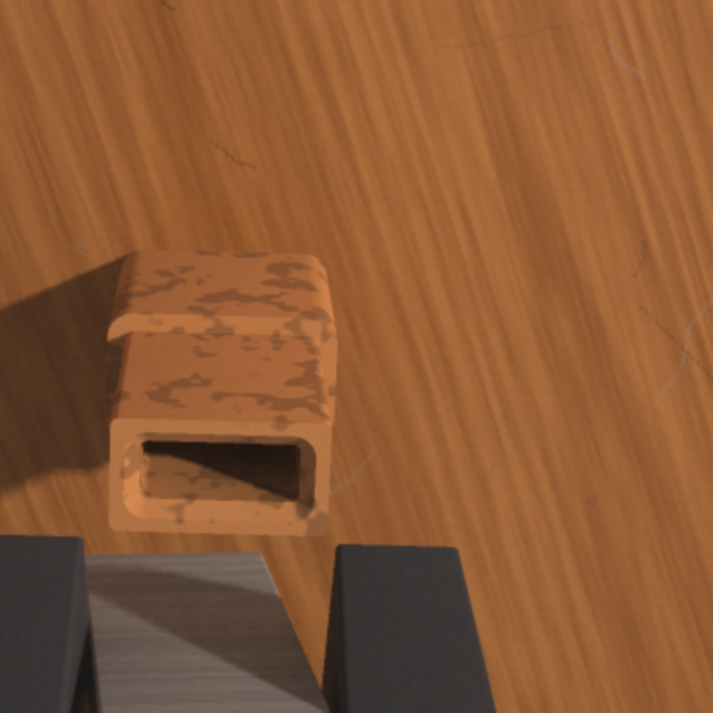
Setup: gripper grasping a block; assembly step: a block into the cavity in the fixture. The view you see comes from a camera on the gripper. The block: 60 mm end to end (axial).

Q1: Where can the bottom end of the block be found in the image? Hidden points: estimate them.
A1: [170, 582]
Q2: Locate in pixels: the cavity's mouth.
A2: [219, 477]
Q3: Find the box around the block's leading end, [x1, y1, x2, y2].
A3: [84, 554, 256, 611]
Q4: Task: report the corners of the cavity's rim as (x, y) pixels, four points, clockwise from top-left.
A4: [139, 446], [301, 450], [299, 509], [138, 504]
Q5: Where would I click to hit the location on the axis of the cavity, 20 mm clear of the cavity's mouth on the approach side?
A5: [217, 577]
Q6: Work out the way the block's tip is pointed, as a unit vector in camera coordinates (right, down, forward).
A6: [-0.12, -0.06, 0.99]
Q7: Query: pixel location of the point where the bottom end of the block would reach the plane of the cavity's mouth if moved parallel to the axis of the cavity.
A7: [180, 447]
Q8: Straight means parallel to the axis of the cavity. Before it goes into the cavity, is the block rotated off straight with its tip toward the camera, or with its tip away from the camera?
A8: It's rotated with its tip away from the camera.
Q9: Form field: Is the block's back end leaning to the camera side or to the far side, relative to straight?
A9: The back end leans 9° to the camera side.
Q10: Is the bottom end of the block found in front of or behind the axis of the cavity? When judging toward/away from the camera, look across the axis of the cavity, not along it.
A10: in front
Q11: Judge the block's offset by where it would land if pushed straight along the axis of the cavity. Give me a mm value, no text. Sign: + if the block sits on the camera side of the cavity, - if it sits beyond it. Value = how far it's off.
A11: 3
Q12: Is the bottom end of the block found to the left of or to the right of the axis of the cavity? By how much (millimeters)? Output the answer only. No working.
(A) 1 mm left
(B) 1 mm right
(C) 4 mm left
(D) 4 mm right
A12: C
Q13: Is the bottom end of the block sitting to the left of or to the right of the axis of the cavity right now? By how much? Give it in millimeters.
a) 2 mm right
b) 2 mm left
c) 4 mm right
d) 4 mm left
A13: d
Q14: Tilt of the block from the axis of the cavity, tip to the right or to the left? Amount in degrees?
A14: 7° left
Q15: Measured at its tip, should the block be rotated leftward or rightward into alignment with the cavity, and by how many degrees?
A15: Rightward, 7°
